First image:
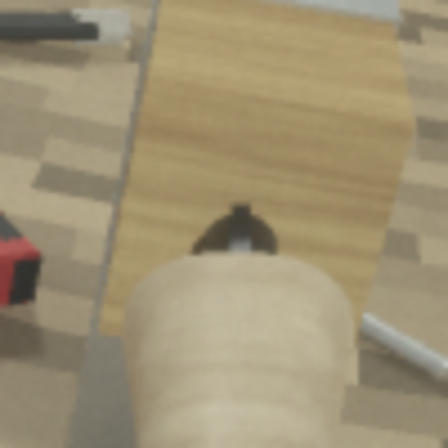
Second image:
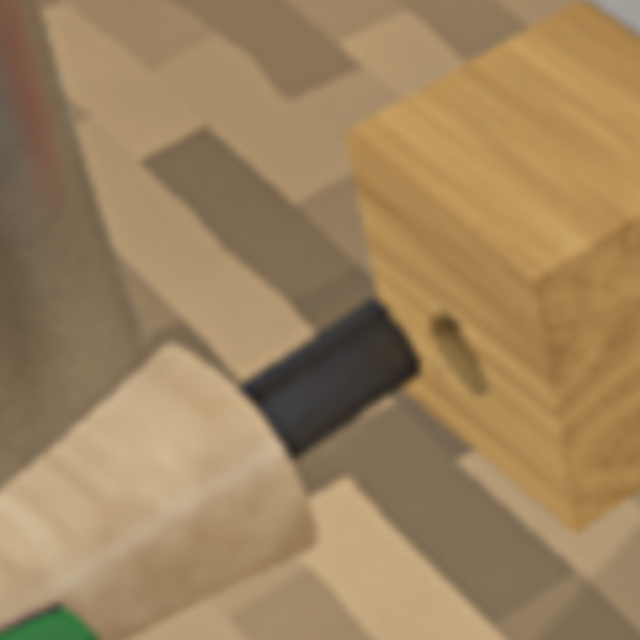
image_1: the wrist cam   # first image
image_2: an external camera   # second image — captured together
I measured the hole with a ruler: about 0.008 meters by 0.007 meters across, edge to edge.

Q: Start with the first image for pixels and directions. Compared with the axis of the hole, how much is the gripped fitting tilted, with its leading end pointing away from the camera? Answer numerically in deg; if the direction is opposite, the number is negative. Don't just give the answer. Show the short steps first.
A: Leading end at (240, 241)
20 mm back along its center line: (237, 383)
If it were straight, that would be at (236, 373)
The difference has a component of 10.3 px away from the camera
At about 10.71 px/mm, that's 10.3 / 10.71 = 1.0 mm
Its tail end leans asin(1.0 / 20) = 3° that way, so its leading end points toward the camera
Answer: -3
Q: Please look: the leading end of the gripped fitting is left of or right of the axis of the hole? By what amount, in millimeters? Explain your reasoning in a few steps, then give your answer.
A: Leading end at (240, 241), hole at (229, 263)
Gap along the axis ≈ 4.7 mm
Pushed straight in, it lands at (240, 215)
Its miss has a component of 10.1 px right
Scale that way ≈ 11.39 px/mm
Offset = 10.1 / 11.39 = 0.9 mm
Answer: Right, 0.9 mm
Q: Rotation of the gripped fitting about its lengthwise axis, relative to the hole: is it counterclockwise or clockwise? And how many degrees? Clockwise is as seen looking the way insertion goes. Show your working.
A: Across its leading end, its midline runs from (203, 240) to (276, 242)
Matched to the hole, that would run from (204, 235) to (276, 247)
So it's rolled about 10° counterclockwise
Answer: Counterclockwise, 10°
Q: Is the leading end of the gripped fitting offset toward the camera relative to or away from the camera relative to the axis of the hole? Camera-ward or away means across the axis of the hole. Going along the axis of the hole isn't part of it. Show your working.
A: The first image: leading end at (240, 241), hole at (229, 263)
The second image: leading end at (397, 341), hole at (456, 358)
Let g be the gap along the axis, d the offset away from the first image's camera, and s the offset to the right in the first image
s ≈ 0.9 mm
In the first image it looks -1.9 mm out along the axis: 0.51 g + 0.86 d - 0.01 s = -1.9
In the second image it looks 3.0 mm out along the axis: 0.93 g + 0.22 d - 0.28 s = 3.0
Solving: g = 4.7 mm, d = -5.0 mm
Answer: Toward
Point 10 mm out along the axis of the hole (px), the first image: (226, 323)
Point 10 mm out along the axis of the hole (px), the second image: (349, 424)
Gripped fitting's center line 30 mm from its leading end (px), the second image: (56, 570)
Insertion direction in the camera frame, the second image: [0.72, -0.48, 0.50]
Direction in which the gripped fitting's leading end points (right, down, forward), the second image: [0.71, -0.52, 0.48]
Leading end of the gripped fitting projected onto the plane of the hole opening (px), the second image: (447, 310)
